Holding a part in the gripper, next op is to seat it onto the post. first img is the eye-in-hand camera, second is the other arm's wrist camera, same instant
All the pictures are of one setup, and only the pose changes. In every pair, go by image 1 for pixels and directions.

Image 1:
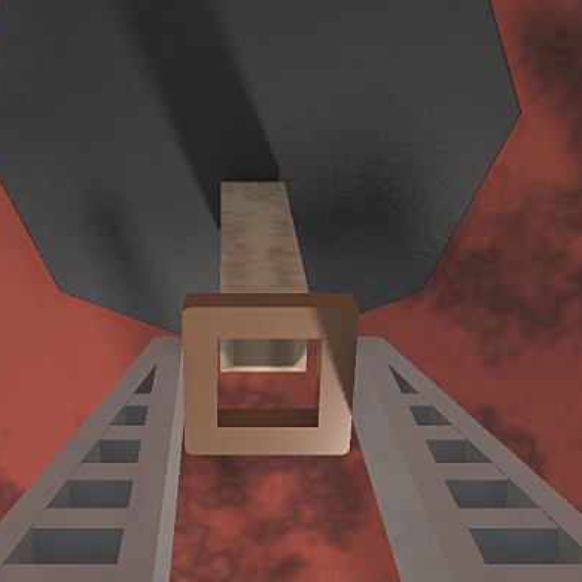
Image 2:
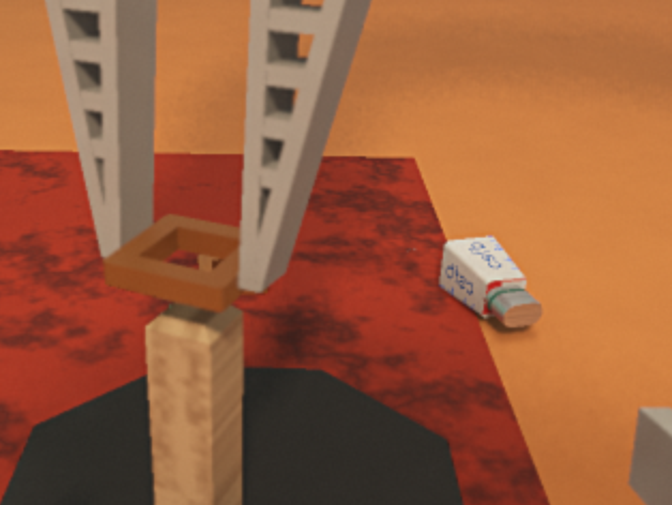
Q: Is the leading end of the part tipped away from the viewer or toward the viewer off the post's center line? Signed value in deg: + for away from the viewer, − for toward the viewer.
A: 0.0
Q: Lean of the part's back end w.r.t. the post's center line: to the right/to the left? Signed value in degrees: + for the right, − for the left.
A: 0.0
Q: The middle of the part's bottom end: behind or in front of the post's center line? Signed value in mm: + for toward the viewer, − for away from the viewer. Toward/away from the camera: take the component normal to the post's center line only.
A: 0.0
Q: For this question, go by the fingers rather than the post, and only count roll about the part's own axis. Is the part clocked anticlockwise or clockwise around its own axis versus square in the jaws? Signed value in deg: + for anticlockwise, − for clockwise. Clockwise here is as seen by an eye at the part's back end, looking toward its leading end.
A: 0.0

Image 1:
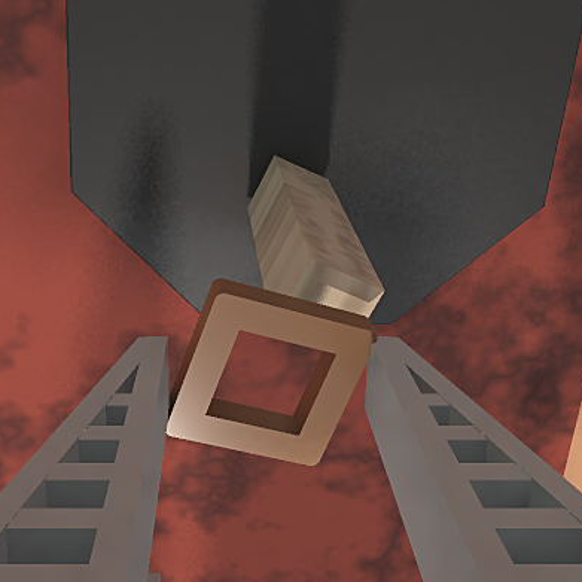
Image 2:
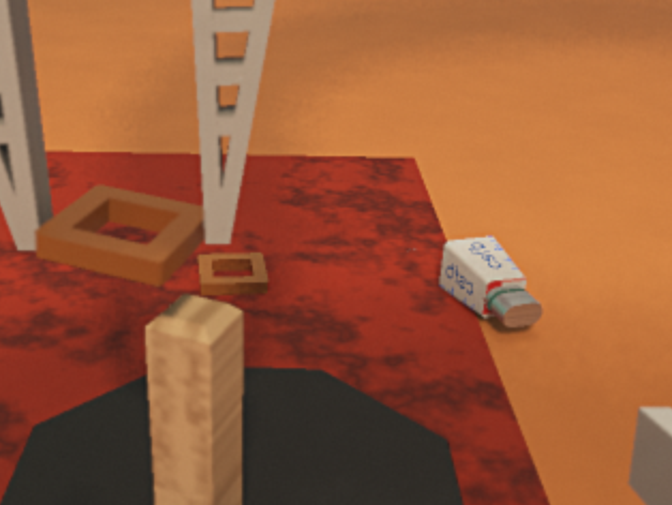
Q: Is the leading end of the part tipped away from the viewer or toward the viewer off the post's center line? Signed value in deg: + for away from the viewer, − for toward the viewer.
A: -2.5
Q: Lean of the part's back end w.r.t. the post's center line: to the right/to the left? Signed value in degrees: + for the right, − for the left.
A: 3.1
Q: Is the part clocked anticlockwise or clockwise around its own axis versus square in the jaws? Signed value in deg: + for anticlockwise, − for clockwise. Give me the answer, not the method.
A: -19.2

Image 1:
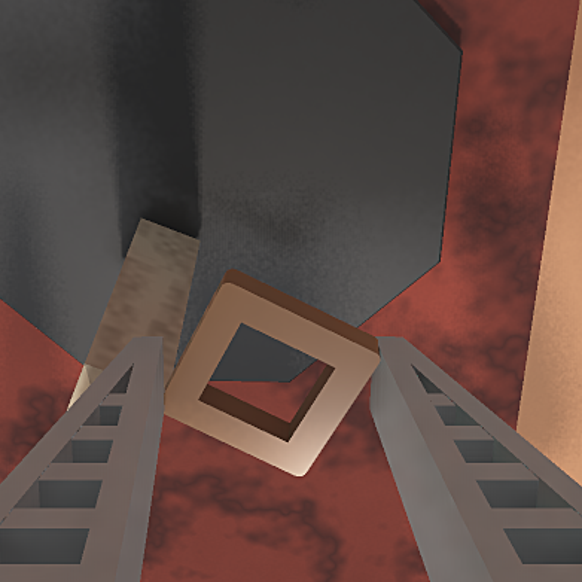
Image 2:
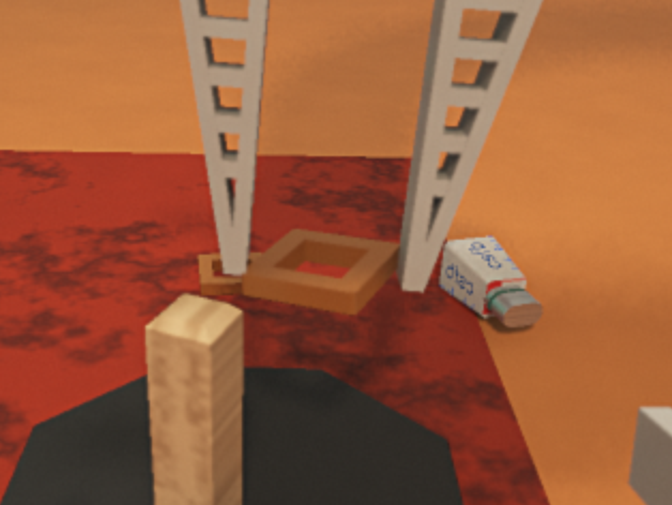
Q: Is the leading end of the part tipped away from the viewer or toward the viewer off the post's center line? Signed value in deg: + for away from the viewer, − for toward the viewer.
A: 1.0
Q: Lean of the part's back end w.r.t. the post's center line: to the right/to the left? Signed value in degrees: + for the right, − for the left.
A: -4.3
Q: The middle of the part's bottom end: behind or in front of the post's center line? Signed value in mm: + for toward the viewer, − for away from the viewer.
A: 14.1
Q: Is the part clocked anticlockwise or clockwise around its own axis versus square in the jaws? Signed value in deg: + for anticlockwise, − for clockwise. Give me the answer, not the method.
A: -25.1
